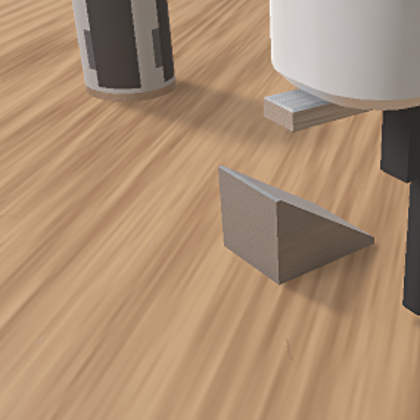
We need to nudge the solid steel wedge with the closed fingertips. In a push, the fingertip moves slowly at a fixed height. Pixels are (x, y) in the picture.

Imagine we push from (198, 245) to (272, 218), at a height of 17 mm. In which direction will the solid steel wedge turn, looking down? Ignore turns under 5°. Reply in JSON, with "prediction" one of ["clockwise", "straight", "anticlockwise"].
{"prediction": "straight"}
